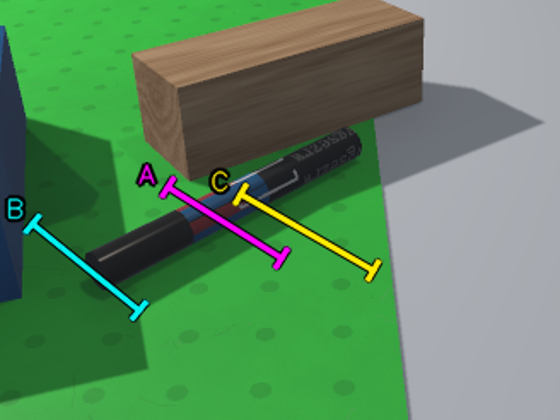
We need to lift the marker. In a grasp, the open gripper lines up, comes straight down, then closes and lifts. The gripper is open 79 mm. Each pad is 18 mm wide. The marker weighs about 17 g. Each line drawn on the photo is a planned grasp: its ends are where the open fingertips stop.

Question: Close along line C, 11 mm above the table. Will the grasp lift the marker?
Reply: No
